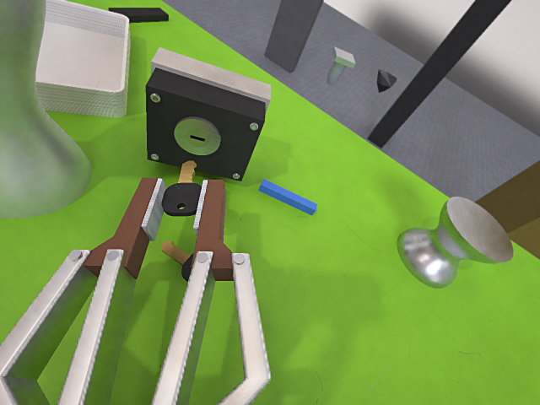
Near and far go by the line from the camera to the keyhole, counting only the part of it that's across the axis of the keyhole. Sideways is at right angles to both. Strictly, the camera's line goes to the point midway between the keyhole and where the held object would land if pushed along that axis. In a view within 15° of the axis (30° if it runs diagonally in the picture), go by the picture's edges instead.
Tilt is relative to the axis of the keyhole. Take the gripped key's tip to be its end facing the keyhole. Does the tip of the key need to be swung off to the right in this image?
Yes.

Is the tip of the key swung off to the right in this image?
No.

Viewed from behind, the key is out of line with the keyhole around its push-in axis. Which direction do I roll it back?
Clockwise

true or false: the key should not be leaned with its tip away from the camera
true

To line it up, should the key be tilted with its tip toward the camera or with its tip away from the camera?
Tilt it 2.9° with its tip toward the camera.

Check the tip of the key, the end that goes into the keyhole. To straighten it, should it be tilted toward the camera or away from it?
Toward the camera
